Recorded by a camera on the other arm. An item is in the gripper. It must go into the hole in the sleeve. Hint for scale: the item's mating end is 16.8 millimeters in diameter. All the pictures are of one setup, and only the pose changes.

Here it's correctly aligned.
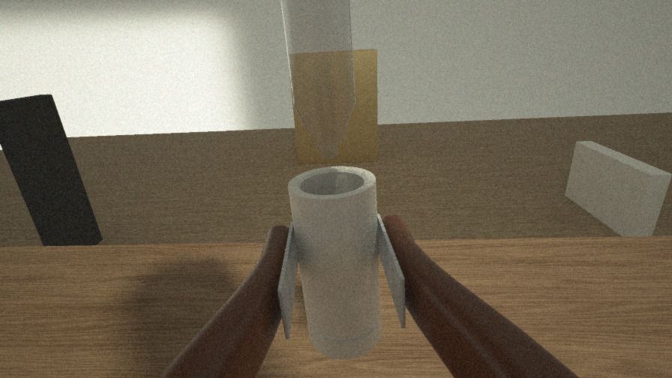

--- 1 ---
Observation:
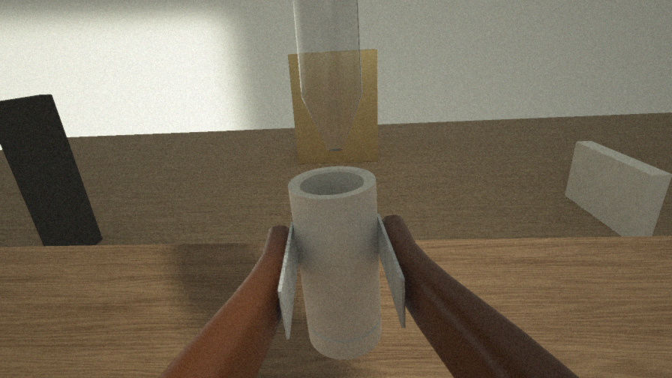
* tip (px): [335, 149]
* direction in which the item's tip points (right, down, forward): [0.07, 0.97, 0.25]

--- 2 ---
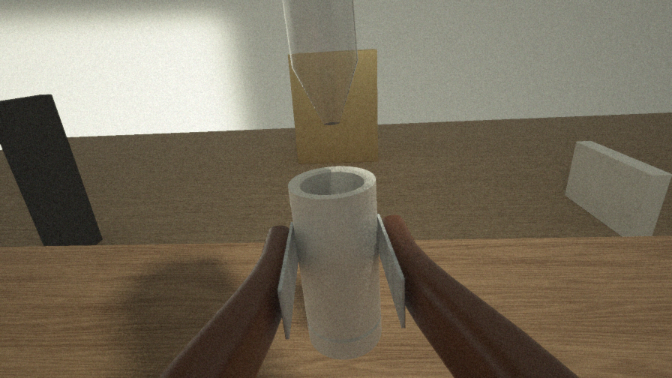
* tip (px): [331, 123]
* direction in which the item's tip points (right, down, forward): [0.11, 0.93, 0.35]

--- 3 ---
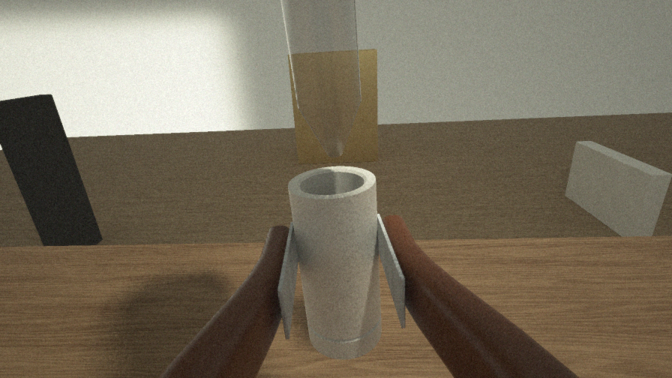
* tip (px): [334, 154]
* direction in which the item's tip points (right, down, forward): [0.10, 0.84, 0.53]

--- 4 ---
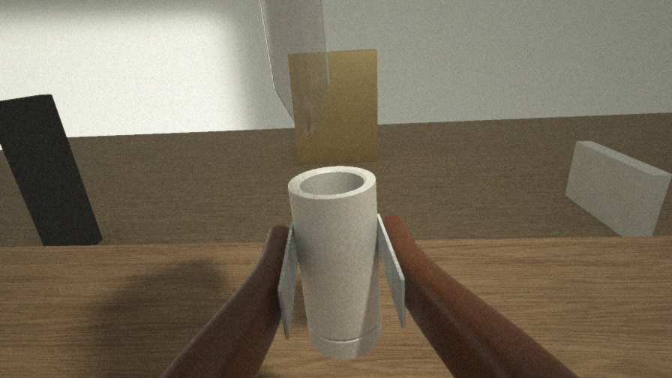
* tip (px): [307, 133]
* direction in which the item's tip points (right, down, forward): [0.09, 0.89, 0.46]

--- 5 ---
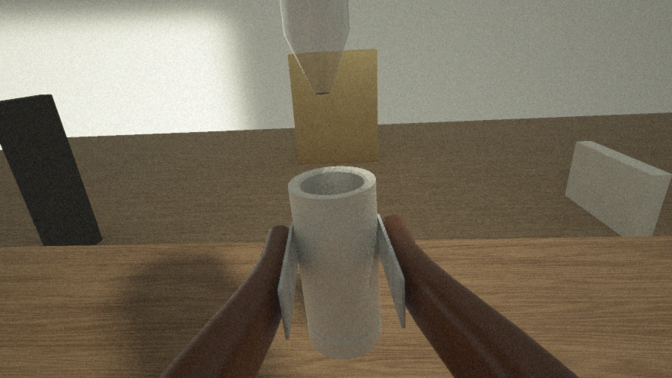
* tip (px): [322, 93]
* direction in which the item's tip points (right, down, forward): [0.08, 0.92, 0.38]

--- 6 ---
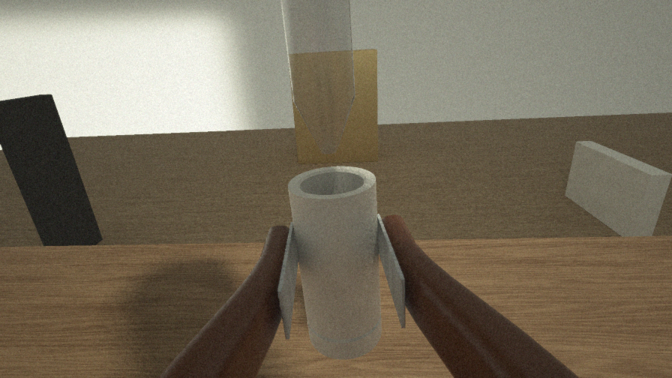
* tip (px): [329, 151]
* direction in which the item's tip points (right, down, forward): [0.08, 0.92, 0.38]

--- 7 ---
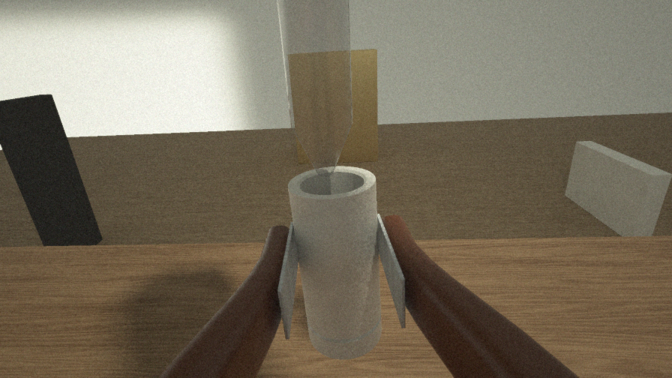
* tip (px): [325, 173]
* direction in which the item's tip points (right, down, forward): [0.05, 0.89, 0.45]
